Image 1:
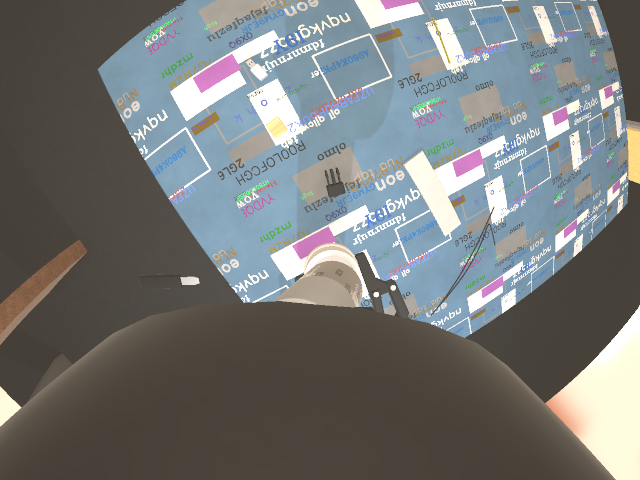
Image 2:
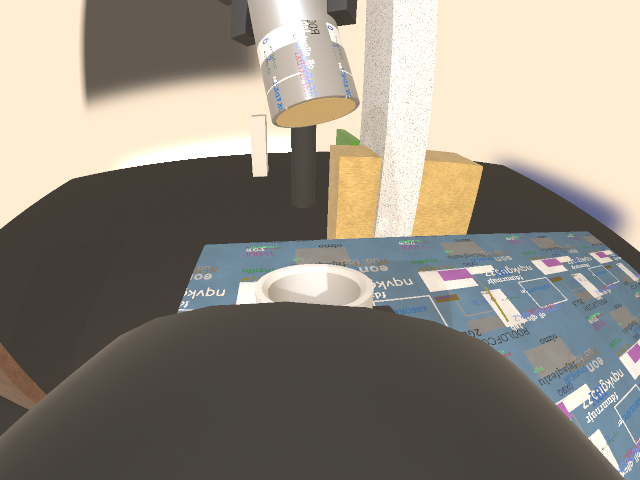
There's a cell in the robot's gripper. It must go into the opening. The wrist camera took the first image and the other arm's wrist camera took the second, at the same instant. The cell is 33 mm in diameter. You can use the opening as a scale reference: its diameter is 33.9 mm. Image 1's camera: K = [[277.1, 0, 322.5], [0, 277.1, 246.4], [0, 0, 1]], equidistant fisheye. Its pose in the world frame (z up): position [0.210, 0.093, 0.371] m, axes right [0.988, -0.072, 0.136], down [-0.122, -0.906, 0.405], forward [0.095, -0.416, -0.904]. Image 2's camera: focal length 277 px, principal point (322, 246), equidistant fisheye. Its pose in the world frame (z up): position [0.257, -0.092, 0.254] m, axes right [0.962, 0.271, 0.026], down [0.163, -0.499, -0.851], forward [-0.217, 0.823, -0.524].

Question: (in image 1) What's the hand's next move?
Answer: Tilt the cell's tail end 14° right and 4° farther from the camera, pivoting on its tip. Move the cell 1 mm right and 12 mm farther from the camera. Then slide it straight in.
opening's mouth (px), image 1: (332, 277)
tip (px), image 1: (332, 290)
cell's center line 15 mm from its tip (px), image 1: (326, 299)
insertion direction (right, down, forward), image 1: [-0.02, -0.18, 0.98]
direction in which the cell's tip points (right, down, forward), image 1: [0.22, -0.15, 0.96]
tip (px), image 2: (316, 113)
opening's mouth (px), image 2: (314, 284)
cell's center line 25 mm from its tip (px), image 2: (302, 57)
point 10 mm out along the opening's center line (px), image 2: (313, 257)
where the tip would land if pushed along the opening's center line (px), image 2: (317, 271)
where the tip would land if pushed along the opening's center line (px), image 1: (328, 263)

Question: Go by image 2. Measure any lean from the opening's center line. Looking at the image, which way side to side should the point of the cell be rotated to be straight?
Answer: Left
